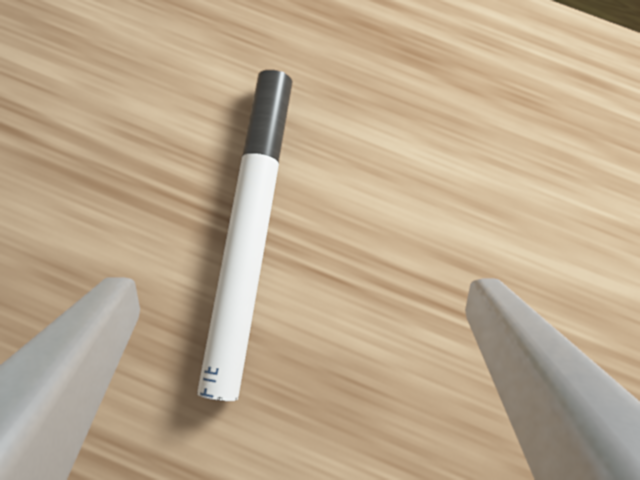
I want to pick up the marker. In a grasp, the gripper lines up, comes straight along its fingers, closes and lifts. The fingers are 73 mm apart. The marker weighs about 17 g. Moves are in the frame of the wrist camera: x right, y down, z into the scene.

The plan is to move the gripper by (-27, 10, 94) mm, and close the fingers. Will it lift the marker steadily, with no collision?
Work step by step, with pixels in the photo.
Open fingertips: (156, 293) and (333, 294)
Their height above the table: 8 mm
Way in: clear.
The fingers overlap it by 15 mm from their tips.
Width at the pads: 15 mm
Once gripped, the pads press on it about 5° from head-on.
Weight: about 17 g
Center of mass: (248, 226)
The pads can hold that.
Answer: Yes
